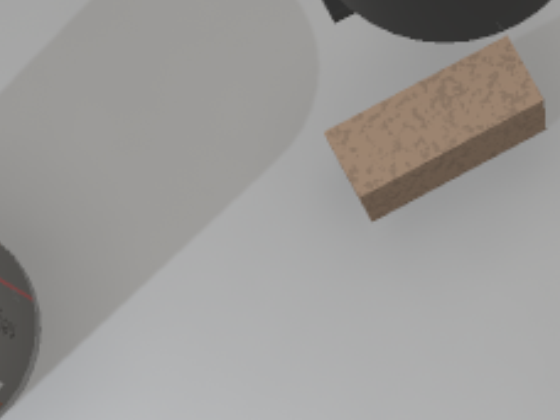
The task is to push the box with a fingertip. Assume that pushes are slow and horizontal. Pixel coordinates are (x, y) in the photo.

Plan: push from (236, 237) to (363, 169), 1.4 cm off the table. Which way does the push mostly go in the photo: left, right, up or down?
right

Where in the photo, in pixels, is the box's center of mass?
(438, 130)

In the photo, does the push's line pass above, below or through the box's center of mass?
Through it

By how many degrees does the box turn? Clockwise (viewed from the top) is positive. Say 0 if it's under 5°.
0
